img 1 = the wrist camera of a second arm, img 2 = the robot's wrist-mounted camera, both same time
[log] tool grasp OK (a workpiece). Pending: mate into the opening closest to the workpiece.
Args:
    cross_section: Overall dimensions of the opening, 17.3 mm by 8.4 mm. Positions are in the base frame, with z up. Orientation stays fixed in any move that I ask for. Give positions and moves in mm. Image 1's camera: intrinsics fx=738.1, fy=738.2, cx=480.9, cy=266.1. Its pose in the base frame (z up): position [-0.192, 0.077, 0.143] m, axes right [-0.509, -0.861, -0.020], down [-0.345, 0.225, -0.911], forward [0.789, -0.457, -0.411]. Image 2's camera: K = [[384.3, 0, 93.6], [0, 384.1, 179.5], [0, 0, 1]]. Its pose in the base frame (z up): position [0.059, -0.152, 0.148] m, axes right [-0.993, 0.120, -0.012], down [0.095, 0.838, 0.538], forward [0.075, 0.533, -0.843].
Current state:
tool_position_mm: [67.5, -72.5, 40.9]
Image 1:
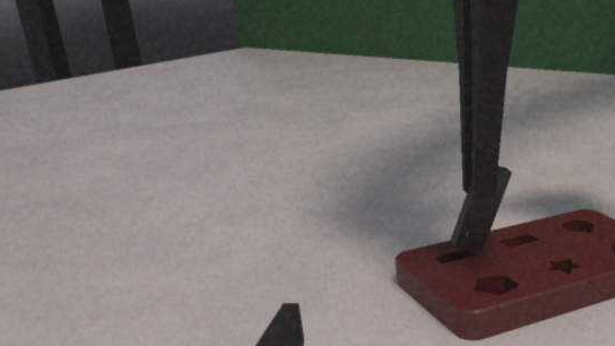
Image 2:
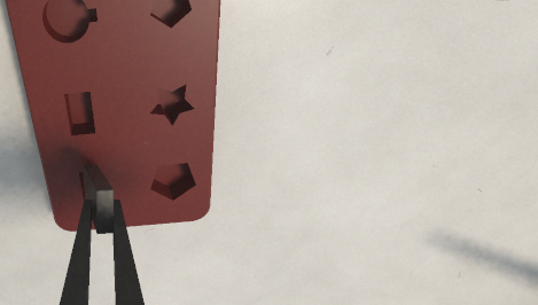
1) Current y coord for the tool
-72.5 mm
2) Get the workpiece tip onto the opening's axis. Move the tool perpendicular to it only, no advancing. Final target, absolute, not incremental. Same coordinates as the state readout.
[68.0, -66.9, 40.9]
